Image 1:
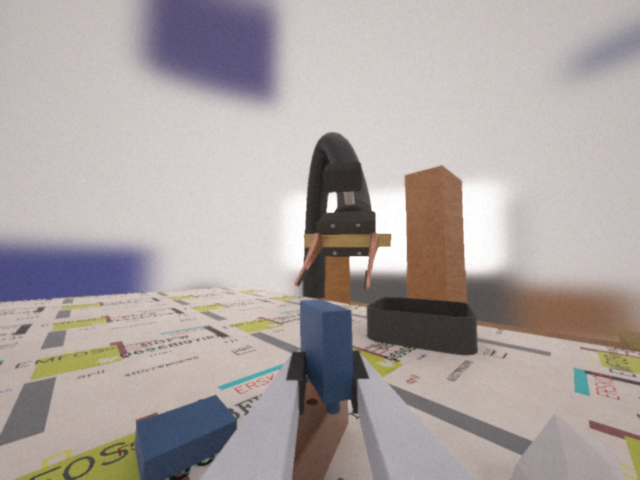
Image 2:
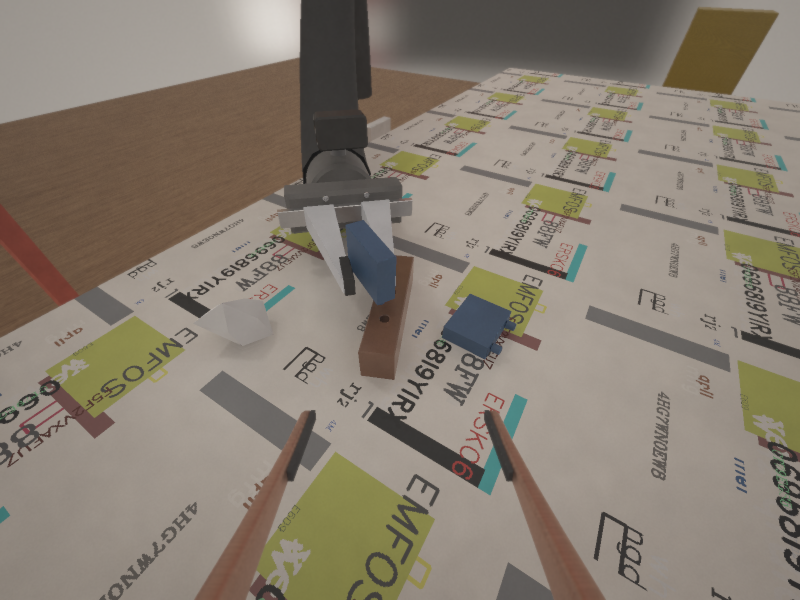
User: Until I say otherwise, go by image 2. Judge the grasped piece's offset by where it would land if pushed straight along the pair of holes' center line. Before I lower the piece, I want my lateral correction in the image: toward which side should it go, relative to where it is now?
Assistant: The right.
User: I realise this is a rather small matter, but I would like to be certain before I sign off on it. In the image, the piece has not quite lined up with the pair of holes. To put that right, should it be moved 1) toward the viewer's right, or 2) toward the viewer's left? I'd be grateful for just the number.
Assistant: 1
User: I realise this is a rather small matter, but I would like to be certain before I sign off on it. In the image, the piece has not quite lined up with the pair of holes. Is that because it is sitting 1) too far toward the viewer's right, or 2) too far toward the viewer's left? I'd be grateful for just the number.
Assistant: 2
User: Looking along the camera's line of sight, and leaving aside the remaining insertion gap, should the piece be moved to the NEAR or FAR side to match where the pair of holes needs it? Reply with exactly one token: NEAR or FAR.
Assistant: NEAR
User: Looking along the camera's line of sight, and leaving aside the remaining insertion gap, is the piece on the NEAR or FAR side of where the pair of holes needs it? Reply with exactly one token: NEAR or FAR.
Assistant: FAR
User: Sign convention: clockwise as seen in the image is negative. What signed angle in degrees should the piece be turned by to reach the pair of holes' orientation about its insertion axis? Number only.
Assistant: -39
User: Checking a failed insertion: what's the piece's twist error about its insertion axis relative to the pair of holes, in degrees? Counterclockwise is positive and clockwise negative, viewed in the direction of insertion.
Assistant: 39°
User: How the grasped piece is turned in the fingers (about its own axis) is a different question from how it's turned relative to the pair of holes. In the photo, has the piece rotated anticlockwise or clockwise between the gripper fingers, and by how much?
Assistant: It has rotated 16° anticlockwise between the fingers.
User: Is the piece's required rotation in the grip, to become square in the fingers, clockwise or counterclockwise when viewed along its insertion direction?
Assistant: Clockwise
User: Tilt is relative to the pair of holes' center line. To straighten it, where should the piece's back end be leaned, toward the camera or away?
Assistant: It should be leaned away from the camera.
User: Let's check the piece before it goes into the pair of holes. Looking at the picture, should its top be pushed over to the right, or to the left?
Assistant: Left
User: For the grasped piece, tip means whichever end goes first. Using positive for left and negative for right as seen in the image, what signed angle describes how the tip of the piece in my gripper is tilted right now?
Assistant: 2°
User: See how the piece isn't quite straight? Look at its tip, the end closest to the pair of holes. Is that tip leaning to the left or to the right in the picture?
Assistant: Left
